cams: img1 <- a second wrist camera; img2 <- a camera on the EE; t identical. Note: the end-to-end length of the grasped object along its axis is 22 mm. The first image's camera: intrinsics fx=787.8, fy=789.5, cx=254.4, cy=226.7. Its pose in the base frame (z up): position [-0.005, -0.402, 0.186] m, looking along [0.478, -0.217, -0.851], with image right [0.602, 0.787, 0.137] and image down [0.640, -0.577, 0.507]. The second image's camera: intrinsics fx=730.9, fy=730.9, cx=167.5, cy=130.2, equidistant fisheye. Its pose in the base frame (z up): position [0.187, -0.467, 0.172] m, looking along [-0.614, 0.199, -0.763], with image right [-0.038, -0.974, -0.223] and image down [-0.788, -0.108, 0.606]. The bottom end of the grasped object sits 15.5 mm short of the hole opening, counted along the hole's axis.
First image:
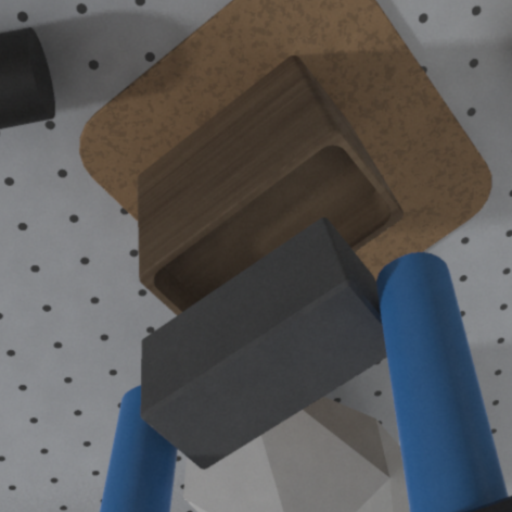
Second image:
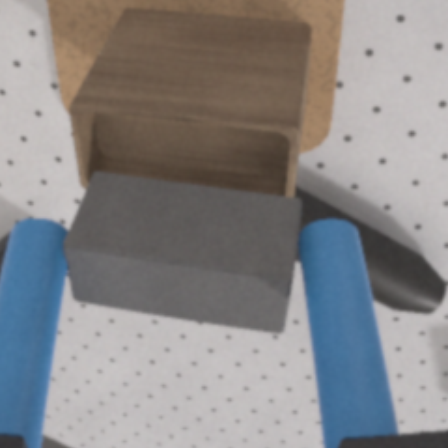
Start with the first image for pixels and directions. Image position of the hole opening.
(272, 247)
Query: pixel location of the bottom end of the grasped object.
(256, 308)
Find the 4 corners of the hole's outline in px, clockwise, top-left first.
(146, 279), (335, 138), (397, 215), (216, 343)
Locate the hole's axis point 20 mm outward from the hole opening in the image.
(288, 304)
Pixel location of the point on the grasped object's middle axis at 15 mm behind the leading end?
(266, 357)
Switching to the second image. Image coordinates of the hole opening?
(181, 161)
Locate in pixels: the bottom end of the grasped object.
(196, 213)
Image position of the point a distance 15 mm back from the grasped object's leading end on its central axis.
(182, 266)
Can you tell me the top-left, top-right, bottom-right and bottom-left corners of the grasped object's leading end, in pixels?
(97, 171), (299, 198), (290, 253), (103, 226)
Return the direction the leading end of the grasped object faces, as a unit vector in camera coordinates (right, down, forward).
[0.21, -0.62, 0.75]
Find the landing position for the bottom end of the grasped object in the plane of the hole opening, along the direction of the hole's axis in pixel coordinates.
(209, 166)
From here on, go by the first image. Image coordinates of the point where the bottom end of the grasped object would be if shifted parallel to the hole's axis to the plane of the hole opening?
(246, 264)
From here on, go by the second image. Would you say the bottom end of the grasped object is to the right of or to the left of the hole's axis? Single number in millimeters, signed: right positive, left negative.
6.4
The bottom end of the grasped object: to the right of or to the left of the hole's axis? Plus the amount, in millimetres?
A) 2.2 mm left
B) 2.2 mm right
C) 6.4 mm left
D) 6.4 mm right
D
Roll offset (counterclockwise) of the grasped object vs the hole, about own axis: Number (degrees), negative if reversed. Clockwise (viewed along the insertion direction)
-1
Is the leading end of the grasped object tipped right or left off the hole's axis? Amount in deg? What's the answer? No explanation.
left, 1°
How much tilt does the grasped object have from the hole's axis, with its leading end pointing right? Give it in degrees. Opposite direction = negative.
-1
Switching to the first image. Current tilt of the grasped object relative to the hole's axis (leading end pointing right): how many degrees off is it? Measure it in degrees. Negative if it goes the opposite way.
1
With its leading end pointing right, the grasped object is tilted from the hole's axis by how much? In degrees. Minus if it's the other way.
1
